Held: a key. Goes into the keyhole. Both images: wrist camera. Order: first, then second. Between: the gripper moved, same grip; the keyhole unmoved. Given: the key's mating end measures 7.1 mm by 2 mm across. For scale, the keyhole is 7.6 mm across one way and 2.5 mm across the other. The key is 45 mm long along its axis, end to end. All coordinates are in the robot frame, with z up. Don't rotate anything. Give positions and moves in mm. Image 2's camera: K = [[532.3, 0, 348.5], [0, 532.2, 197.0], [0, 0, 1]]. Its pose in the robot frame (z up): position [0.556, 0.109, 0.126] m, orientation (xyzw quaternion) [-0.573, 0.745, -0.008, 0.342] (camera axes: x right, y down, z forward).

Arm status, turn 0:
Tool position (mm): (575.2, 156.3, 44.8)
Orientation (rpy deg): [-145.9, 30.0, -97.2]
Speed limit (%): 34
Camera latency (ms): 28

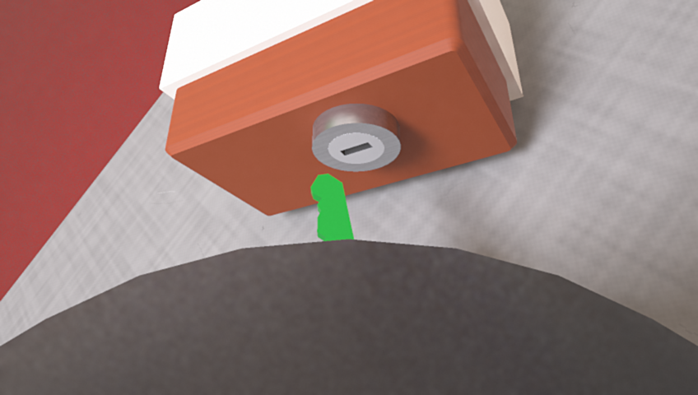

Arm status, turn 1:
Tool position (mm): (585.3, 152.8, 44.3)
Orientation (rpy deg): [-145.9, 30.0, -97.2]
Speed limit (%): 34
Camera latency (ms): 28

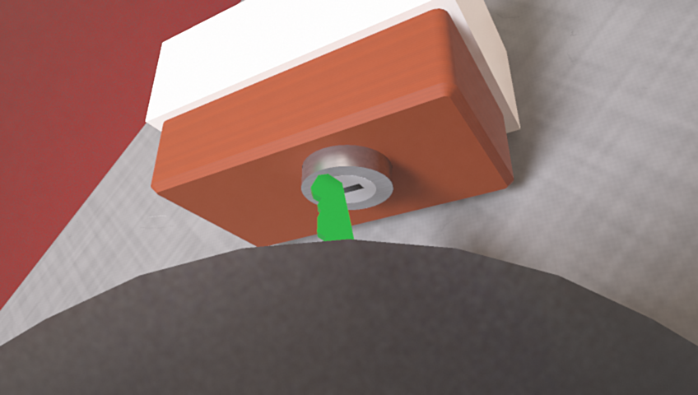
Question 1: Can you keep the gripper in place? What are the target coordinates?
(585.3, 152.8, 44.3)
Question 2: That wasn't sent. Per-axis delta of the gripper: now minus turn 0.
(10.1, -3.5, -0.5)
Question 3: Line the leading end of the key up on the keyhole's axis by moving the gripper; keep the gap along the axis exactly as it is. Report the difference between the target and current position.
(0.0, -0.3, -9.4)
